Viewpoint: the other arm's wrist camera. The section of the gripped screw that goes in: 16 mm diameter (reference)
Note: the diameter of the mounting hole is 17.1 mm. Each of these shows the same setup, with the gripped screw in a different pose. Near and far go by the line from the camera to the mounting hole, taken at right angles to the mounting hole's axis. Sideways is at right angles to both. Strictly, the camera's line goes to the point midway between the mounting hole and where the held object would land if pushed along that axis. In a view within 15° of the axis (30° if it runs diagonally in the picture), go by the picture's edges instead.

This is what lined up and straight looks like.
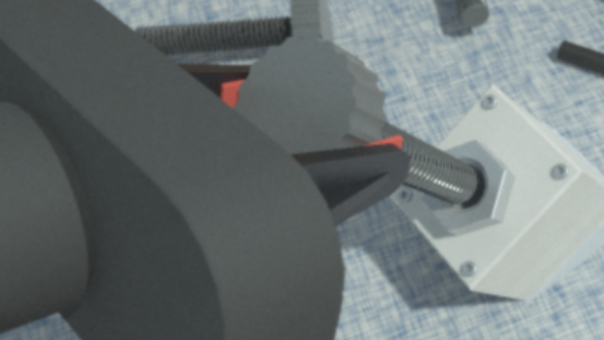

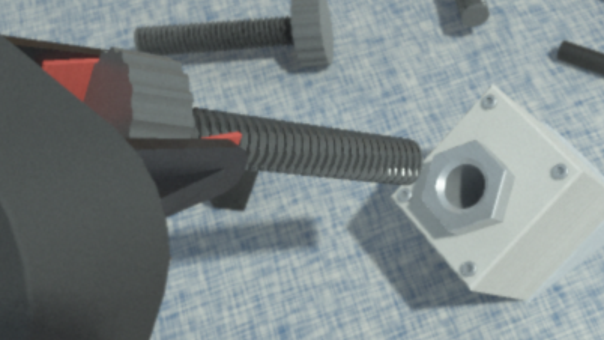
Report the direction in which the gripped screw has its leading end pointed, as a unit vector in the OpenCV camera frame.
[0.70, 0.07, 0.71]
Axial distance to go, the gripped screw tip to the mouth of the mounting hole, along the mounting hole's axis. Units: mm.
32.4 mm

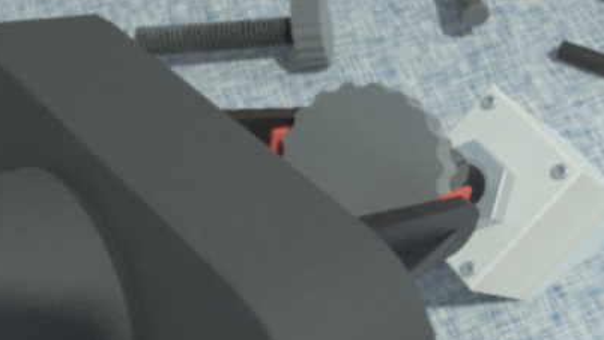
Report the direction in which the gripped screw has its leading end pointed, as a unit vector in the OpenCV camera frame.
[0.14, -0.02, 0.99]
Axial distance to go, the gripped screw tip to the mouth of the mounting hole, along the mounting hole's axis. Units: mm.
17.4 mm

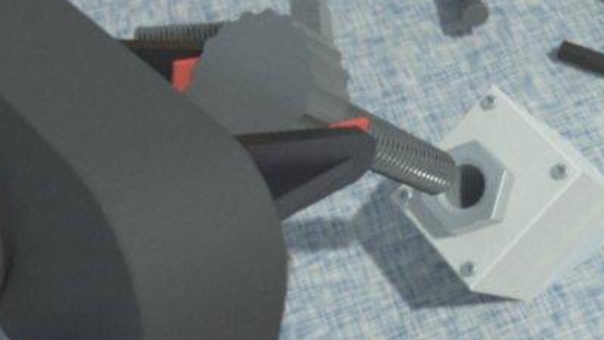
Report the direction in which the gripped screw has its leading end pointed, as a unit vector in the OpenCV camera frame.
[0.40, 0.20, 0.90]
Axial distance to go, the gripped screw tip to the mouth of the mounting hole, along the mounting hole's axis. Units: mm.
19.7 mm

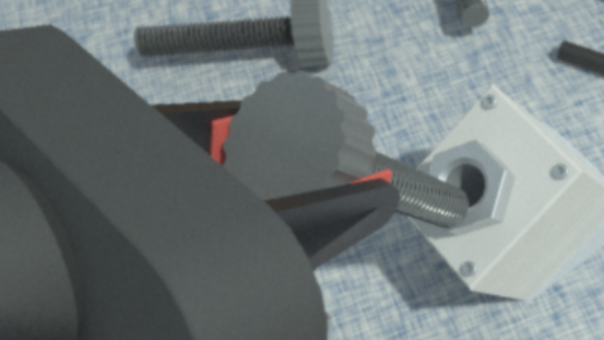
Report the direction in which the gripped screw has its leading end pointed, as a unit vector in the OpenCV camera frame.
[0.39, 0.20, 0.90]
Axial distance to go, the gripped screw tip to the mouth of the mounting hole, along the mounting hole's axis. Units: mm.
1.2 mm

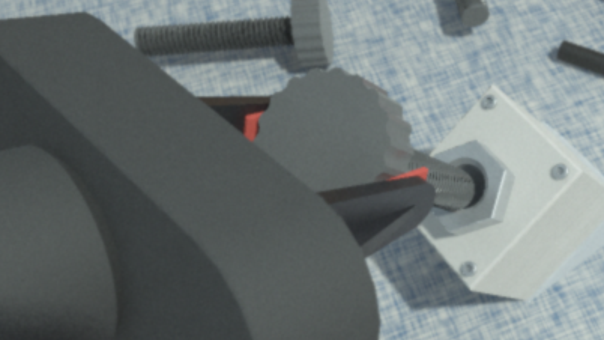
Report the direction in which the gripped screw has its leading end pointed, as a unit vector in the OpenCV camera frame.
[0.30, 0.13, 0.95]
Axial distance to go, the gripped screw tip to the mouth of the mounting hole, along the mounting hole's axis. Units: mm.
2.6 mm

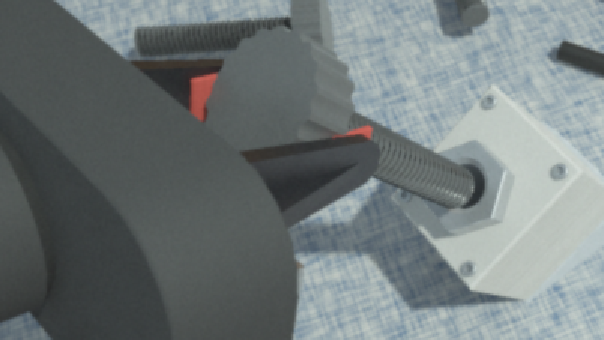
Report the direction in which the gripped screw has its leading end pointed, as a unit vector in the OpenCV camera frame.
[0.47, 0.24, 0.85]
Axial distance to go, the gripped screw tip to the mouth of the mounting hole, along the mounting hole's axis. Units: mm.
8.0 mm
